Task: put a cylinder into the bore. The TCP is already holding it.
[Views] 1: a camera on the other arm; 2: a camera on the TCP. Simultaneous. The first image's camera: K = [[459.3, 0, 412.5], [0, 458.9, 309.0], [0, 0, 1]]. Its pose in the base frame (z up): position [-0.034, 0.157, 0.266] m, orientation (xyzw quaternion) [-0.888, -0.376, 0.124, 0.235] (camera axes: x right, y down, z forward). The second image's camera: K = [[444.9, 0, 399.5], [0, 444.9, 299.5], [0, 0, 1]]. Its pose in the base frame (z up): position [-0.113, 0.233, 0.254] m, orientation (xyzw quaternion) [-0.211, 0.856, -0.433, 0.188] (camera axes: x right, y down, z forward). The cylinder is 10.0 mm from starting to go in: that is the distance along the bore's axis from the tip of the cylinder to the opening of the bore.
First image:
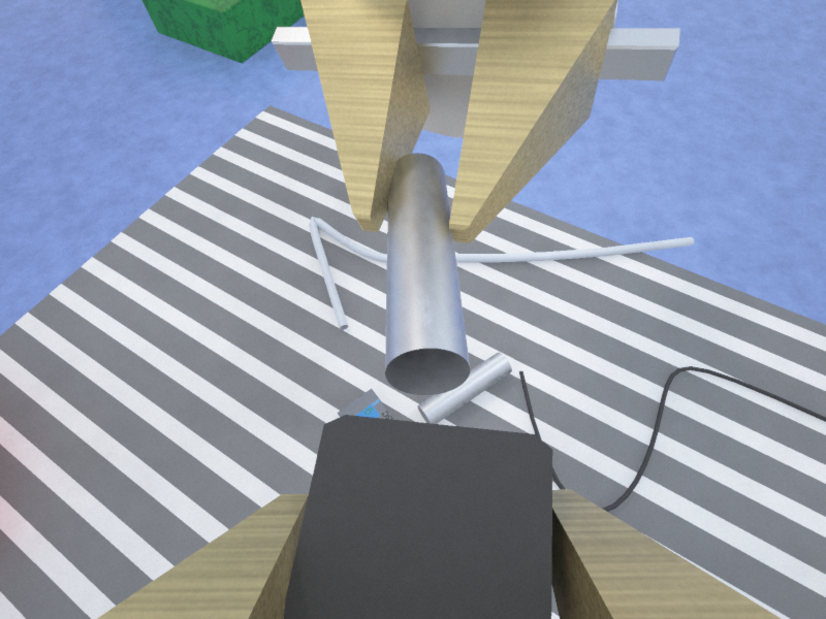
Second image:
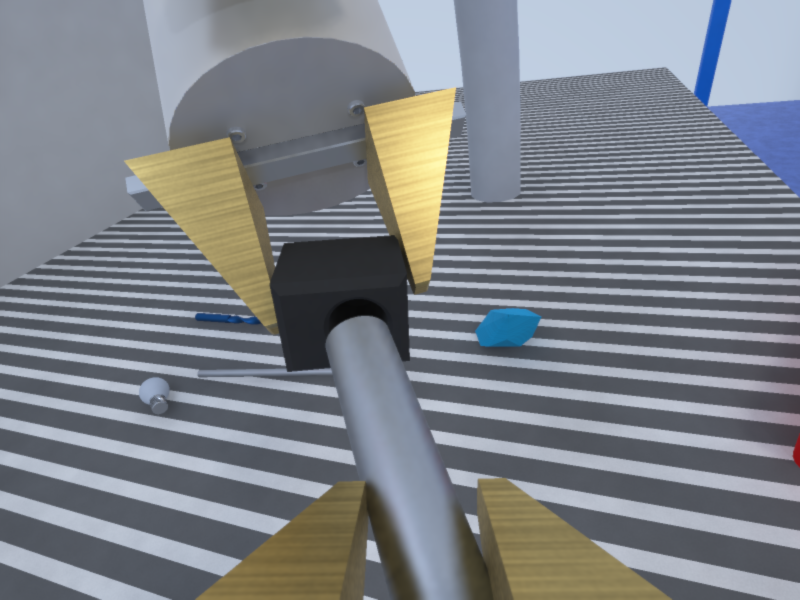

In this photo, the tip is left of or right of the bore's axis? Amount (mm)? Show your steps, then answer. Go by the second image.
Tip at (358, 340), bore at (358, 327)
Gap along the axis ≈ 10.0 mm
Pushed straight in, it lands at (357, 317)
Its miss has a component of 0.8 px left
Scale that way ≈ 4.13 px/mm
Offset = 0.8 / 4.13 = 0.2 mm
=> 0.2 mm left
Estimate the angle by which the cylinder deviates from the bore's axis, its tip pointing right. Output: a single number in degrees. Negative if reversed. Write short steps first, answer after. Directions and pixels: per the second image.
Tip at (358, 340)
50 mm back along its center line: (440, 587)
If it were straight, that would be at (364, 563)
The difference has a component of 79.5 px right
At about 7.47 px/mm, that's 79.5 / 7.47 = 10.6 mm
Its rear end leans asin(10.6 / 50) = 12° that way, so its tip points left
=> -12
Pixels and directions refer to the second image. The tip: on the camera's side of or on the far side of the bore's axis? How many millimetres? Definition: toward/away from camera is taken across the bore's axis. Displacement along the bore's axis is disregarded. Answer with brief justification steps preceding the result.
The second image: tip at (358, 340), bore at (358, 327)
The first image: tip at (427, 373), bore at (422, 435)
Let g be the gap along the axis, d the offset away from the second image's camera, and s the offset to the right in the second image
s ≈ -0.2 mm
In the second image it looks 2.9 mm out along the axis: 0.53 g + 0.85 d = 2.9
In the first image it looks 10.4 mm out along the axis: 0.98 g - 0.17 d - 0.04 s = 10.4
Solving: g = 10.1 mm, d = -2.9 mm
=> 2.9 mm to the camera's side
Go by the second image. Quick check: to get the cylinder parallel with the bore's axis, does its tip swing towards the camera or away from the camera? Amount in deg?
13° away
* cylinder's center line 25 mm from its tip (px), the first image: (422, 271)
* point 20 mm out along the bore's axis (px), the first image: (436, 327)
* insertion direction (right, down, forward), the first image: [-0.14, 0.89, -0.43]
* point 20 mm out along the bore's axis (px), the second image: (360, 378)
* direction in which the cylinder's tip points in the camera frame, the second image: [-0.30, -0.64, 0.70]
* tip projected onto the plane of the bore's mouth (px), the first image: (420, 432)
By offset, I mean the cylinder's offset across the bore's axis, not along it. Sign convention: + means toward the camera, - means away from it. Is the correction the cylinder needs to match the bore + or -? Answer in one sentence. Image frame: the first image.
The correction is -.
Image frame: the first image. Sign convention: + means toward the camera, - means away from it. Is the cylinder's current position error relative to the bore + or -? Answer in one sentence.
The error is +.
